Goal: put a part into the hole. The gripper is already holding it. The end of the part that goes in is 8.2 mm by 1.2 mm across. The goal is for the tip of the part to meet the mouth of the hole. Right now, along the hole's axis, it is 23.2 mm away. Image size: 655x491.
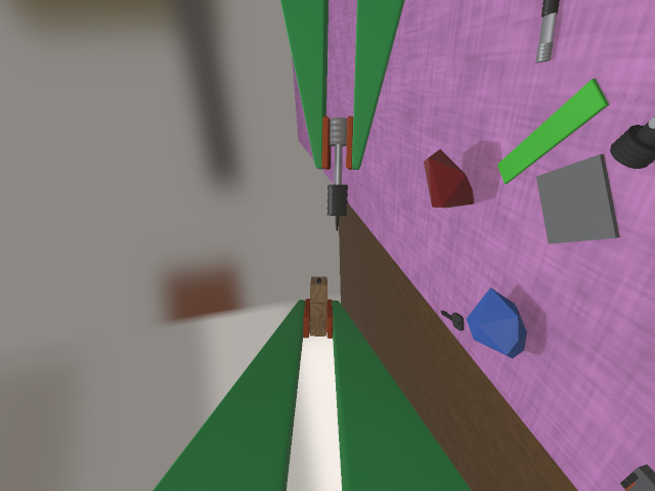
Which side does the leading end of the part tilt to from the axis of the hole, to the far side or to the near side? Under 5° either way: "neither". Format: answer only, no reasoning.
neither

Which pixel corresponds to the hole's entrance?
[319, 280]

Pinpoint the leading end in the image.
[336, 230]

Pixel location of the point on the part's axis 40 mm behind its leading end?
[338, 136]

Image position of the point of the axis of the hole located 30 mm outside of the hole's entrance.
[320, 214]

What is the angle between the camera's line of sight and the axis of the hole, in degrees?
75°

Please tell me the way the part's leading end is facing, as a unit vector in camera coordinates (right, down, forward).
[-0.02, 0.98, 0.18]

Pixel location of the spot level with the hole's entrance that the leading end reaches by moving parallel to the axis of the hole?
[335, 280]
